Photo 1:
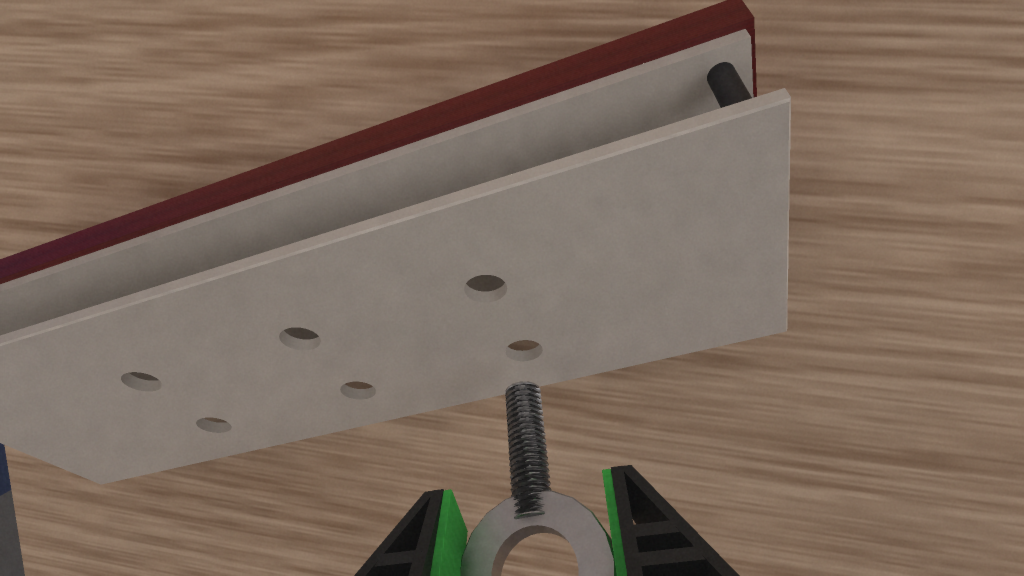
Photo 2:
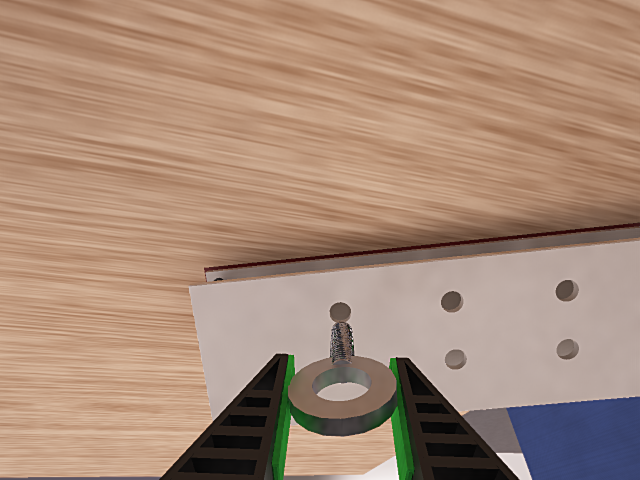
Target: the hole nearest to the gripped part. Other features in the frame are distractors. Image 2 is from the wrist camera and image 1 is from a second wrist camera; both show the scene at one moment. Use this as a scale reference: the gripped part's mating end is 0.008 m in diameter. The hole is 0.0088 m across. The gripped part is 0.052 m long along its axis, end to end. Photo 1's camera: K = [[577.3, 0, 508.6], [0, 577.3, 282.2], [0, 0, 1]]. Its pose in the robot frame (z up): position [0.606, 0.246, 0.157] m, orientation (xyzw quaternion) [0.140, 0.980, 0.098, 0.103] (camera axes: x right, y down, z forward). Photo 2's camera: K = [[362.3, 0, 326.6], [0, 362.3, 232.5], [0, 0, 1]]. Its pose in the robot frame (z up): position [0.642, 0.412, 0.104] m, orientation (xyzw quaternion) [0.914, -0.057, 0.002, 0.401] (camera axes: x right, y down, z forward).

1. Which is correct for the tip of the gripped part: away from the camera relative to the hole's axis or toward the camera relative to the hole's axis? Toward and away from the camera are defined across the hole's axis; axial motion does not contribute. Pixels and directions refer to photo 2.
Away

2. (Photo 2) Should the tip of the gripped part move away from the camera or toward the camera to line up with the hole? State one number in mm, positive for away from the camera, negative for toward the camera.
-2.4

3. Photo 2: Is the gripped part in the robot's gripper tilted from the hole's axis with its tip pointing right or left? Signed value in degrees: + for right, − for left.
1

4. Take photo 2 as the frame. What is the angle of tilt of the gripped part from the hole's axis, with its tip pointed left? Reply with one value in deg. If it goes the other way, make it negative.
-1

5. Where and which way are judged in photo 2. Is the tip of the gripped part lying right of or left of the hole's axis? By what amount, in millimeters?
Right, 0.4 mm

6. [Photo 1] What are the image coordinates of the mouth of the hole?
(523, 350)

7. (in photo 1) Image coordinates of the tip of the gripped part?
(522, 390)

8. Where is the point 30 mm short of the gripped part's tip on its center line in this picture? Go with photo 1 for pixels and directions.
(534, 532)

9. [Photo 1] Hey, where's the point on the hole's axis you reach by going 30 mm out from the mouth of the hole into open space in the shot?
(533, 475)

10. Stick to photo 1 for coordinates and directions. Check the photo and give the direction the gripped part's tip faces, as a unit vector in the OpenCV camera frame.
[-0.06, -0.75, 0.65]

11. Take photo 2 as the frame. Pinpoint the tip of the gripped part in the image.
(342, 331)

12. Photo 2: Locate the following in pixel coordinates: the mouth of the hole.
(340, 312)

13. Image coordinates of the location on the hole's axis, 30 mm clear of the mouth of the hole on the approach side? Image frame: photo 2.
(341, 348)

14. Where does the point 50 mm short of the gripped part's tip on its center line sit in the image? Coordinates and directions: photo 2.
(342, 423)

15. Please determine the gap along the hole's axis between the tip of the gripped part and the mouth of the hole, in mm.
11.7 mm

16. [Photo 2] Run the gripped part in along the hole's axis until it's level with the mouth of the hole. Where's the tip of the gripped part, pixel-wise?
(341, 318)

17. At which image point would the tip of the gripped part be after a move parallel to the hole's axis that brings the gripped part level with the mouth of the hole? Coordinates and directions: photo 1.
(519, 345)
